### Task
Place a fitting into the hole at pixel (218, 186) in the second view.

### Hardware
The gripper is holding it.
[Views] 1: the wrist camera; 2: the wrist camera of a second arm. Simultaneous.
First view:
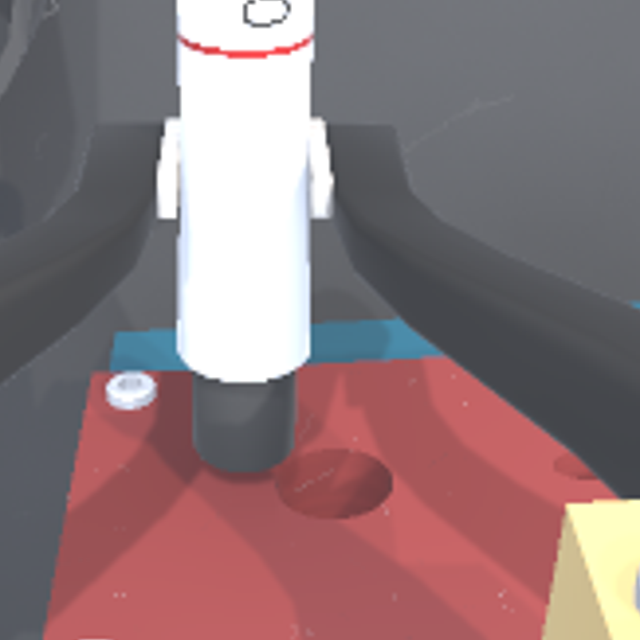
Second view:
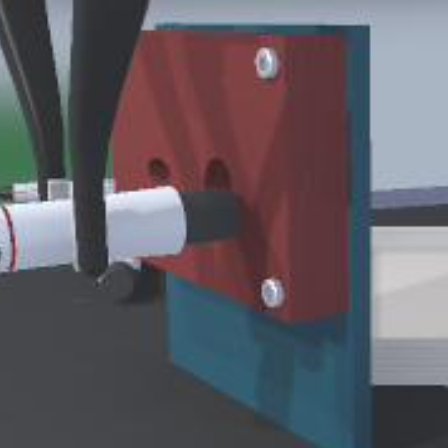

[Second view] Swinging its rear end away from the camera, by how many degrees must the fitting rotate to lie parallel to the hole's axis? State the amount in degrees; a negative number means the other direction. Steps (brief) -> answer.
If it were straight, the fitting would be seen about 62° from end-on
It's seen about 65° from end-on
Its rear end leans 65 - 62 = 3° further from the camera, so its tip points nearer to the camera
So: -3
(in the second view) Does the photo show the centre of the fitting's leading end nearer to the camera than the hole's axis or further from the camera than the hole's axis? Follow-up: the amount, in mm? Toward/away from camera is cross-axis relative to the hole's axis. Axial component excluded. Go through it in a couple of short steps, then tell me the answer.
The second view: tip at [229, 214], hole at [218, 186]
The first view: tip at [244, 444], hole at [334, 482]
Let g be the gap along the axis, d the offset away from the second view's camera, and s the offset downward in the second view
s ≈ 6.2 mm
In the second view it looks -1.7 mm out along the axis: 0.88 g + 0.47 d - 0.01 s = -1.7
In the first view it looks -9.9 mm across the axis (right is positive): 0.97 d - 0.23 s = -9.9
Solving: g = 2.8 mm, d = -8.7 mm
So: Nearer, 8.7 mm
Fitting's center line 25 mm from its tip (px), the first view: [244, 248]
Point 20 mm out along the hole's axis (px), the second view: [135, 196]
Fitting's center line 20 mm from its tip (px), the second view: [141, 223]
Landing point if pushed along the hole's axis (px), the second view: [240, 212]
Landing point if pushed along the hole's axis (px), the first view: [245, 463]
